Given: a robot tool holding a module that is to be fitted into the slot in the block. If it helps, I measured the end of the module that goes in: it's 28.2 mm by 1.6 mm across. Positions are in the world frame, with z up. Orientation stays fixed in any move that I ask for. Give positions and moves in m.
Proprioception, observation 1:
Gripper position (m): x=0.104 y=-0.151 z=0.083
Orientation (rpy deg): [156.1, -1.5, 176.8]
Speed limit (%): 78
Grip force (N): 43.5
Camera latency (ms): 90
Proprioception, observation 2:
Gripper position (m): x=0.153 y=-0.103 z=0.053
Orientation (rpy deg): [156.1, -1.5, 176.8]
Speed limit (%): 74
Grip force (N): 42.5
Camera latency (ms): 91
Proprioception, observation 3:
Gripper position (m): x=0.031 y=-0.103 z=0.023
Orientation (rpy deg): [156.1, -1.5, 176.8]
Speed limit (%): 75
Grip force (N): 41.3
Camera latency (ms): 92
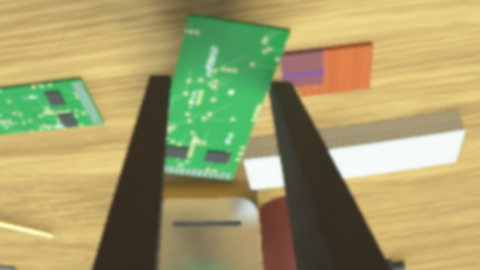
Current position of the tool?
x=0.031 y=-0.103 z=0.023
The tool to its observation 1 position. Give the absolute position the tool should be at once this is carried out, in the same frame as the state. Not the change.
x=0.104 y=-0.151 z=0.083
